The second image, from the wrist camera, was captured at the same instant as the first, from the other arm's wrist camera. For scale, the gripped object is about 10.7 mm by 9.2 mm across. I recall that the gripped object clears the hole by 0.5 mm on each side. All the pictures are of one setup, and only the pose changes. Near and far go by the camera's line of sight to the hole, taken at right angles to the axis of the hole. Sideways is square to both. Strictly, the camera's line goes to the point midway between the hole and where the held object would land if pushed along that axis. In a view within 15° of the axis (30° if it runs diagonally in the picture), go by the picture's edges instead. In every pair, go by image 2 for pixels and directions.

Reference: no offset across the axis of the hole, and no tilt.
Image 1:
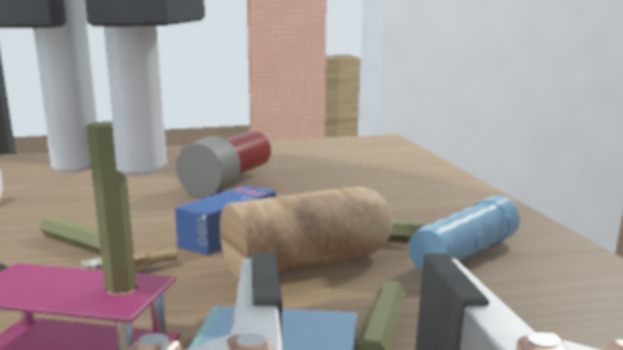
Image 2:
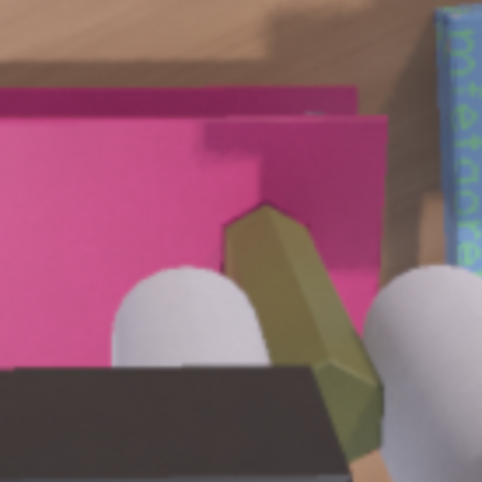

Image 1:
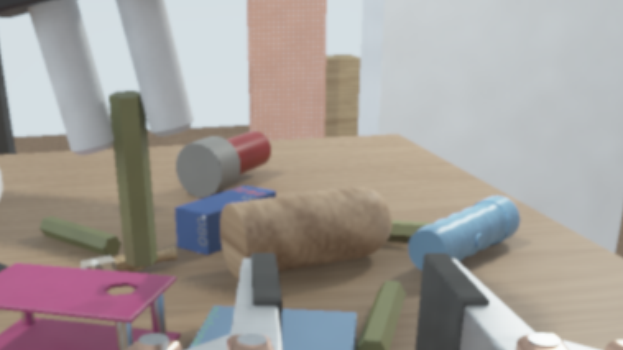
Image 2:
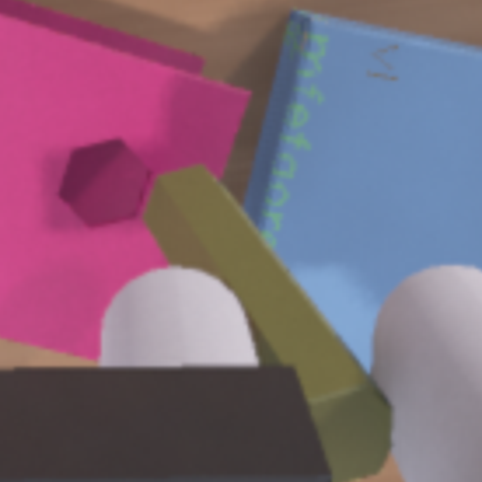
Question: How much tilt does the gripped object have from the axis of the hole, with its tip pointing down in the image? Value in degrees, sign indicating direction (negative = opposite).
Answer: -5
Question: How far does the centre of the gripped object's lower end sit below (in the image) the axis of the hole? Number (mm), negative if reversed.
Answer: 0.5
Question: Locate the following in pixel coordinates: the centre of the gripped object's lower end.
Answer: [186, 205]
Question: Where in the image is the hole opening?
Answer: [104, 183]
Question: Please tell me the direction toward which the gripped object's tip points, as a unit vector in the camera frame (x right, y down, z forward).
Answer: [-0.22, -0.47, 0.85]
